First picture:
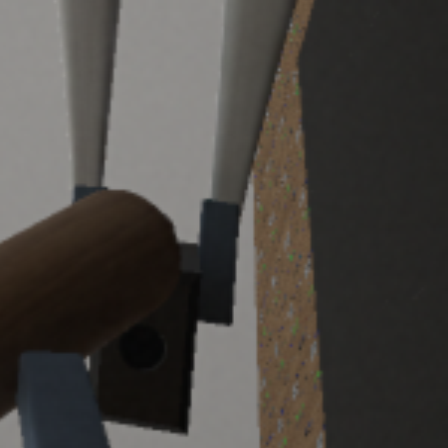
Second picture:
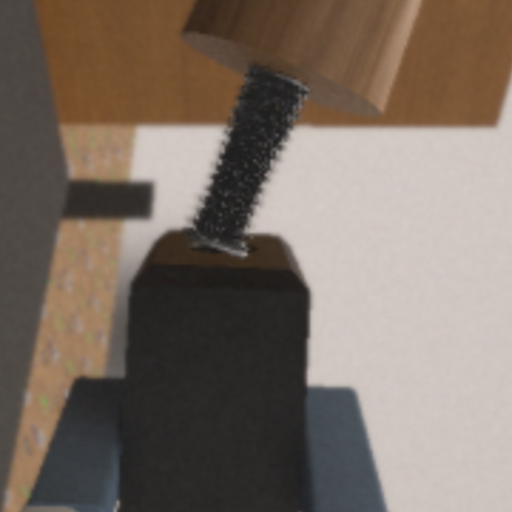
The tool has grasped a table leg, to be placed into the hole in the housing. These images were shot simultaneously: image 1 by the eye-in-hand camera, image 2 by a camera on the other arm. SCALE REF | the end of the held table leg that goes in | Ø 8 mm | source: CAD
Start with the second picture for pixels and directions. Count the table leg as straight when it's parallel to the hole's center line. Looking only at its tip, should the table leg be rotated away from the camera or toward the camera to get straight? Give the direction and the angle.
Away from the camera, 5°

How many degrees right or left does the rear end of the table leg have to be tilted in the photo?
19° left.

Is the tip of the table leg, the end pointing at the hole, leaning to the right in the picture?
No

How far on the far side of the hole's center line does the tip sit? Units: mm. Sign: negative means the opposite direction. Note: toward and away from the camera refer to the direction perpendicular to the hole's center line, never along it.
-26.4

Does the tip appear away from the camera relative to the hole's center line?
no
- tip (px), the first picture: (157, 228)
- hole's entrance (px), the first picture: (142, 347)
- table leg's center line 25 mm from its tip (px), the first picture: (108, 258)
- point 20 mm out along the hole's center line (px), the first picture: (139, 381)
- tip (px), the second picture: (212, 244)
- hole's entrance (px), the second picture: (222, 247)
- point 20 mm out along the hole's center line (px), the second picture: (229, 103)
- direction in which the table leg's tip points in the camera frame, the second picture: [-0.37, 0.92, -0.11]
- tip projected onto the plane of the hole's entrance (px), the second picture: (210, 285)
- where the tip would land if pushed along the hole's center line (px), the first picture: (157, 224)
